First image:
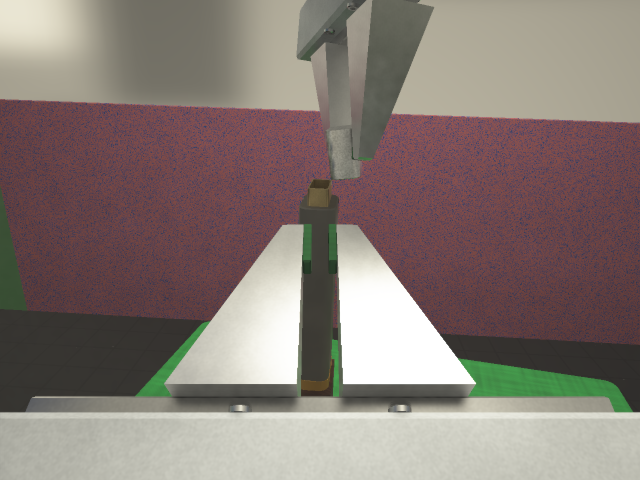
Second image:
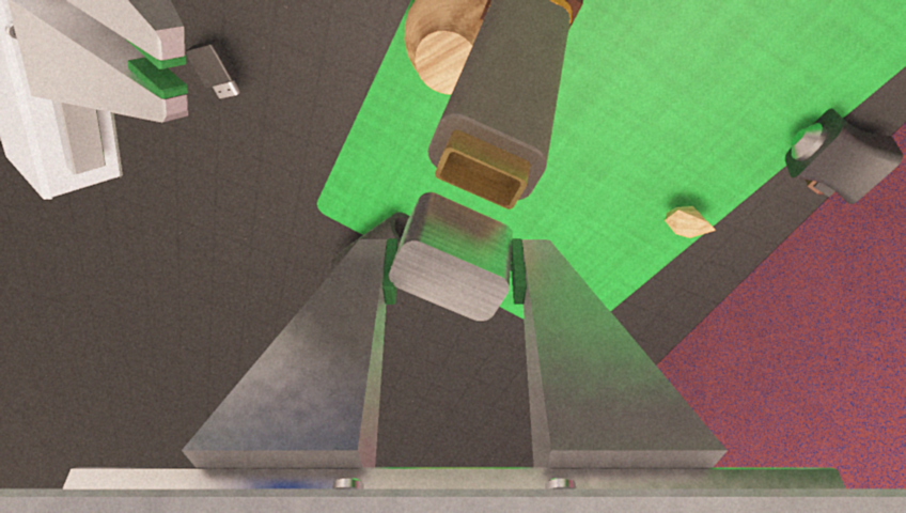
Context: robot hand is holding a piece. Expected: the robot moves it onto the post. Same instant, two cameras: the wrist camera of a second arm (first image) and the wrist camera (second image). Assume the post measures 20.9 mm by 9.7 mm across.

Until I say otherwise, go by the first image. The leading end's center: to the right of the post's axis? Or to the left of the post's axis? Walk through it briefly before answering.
Leading end at [347, 174], post at [320, 183]
Gap along the axis ≈ 5.1 mm
Pushed straight on, it lands at [346, 185]
Its miss has a component of 26.6 px right
Scale that way ≈ 2.11 px/mm
Offset = 26.6 / 2.11 = 12.6 mm
Answer: Right

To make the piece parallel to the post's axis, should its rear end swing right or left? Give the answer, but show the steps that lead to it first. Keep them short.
Leading end at [347, 174]
20 mm back along its center line: [343, 130]
If it were straight, that would be at [349, 130]
The difference has a component of 6.6 px left
At about 2.2 px/mm, that's 6.6 / 2.2 = 3.0 mm
Its rear end leans asin(3.0 / 20) = 9° that way, so its leading end points right
Answer: Right

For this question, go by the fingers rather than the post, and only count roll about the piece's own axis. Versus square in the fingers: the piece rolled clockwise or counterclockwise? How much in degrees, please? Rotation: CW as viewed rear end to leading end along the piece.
Clockwise, 24 degrees

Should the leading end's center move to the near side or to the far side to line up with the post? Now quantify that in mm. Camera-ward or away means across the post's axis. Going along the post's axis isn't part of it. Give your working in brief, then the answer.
The first image: leading end at [347, 174], post at [320, 183]
The second image: leading end at [459, 229], post at [480, 179]
Let g be the gap along the axis, d the offset away from the first image's camera, and s the offset to the right in the first image
s ≈ 12.6 mm
In the first image it looks 4.9 mm out along the axis: 0.97 g + 0.22 d - 0.01 s = 4.9
In the second image it looks -1.3 mm across the axis (right is positive): 1.0 d - 0.09 s = -1.3
Solving: g = 5.2 mm, d = -0.2 mm
Answer: Far side, 0.2 mm
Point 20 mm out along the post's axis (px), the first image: [321, 141]
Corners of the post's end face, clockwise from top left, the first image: [312, 178], [332, 179], [328, 189], [307, 188]
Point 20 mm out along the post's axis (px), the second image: [464, 233]
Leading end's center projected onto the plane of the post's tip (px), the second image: [463, 216]

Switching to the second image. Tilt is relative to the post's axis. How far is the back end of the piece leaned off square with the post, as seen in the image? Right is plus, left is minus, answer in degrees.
3°
